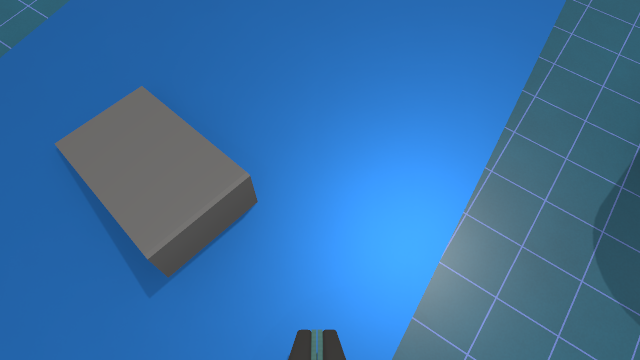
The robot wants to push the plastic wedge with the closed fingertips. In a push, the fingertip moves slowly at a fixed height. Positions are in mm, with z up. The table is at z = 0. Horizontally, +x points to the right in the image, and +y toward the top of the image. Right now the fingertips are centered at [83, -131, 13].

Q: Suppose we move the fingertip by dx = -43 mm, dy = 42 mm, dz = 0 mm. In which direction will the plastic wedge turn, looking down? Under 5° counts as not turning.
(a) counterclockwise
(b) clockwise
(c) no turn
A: c
